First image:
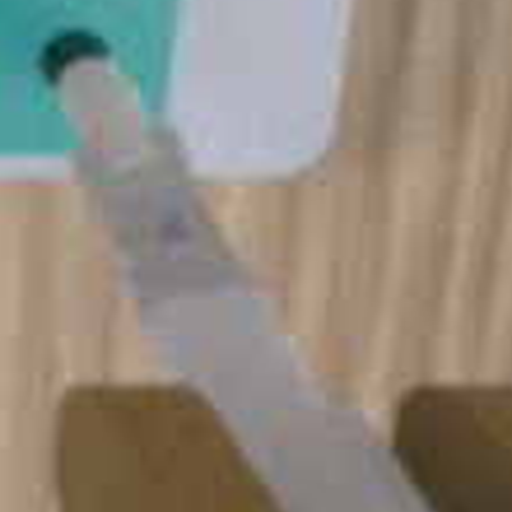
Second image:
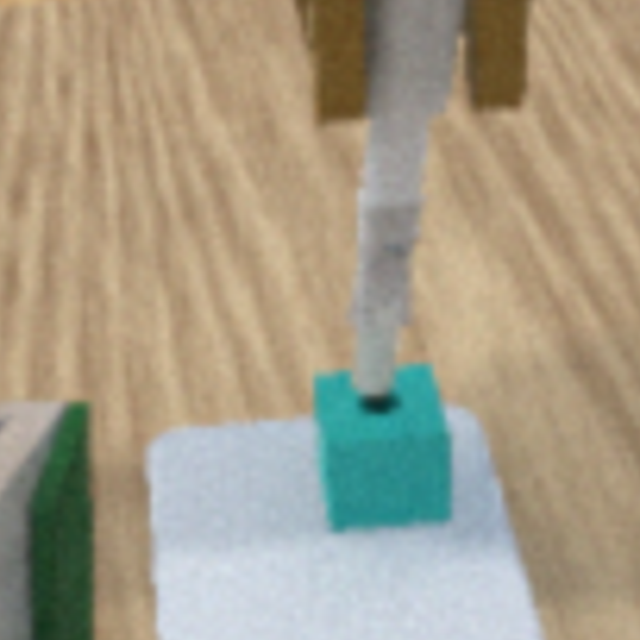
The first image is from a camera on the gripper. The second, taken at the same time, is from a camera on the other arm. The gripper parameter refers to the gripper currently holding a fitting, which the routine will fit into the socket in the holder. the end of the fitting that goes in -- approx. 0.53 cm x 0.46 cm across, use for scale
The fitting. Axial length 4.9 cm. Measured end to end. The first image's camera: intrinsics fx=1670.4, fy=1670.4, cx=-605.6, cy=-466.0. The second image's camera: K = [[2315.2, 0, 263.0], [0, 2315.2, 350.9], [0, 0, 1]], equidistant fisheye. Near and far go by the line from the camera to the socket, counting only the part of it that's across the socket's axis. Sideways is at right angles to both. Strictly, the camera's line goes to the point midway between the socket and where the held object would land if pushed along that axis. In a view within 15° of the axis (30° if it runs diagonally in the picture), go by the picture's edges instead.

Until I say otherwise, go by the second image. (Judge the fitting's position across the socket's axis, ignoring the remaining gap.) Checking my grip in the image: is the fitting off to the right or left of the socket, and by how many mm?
Left, 0.8 mm

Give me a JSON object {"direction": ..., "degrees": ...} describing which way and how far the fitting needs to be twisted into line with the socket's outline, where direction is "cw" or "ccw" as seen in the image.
{"direction": "cw", "degrees": 18}

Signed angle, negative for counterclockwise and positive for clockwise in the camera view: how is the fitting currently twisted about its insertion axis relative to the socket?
-18°

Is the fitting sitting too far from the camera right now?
Yes

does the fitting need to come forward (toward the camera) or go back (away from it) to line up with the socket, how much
forward, 0.9 mm

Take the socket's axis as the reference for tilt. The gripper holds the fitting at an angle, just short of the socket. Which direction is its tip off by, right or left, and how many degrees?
Left, 7 degrees

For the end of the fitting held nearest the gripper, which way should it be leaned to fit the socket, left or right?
left
